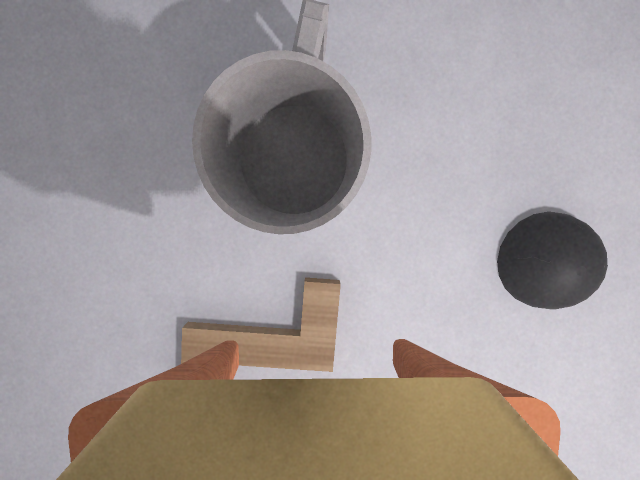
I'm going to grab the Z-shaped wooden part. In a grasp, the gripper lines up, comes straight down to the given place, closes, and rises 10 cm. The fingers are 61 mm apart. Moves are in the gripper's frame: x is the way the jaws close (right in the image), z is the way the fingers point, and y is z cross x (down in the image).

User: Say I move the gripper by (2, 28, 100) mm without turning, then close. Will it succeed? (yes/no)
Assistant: no
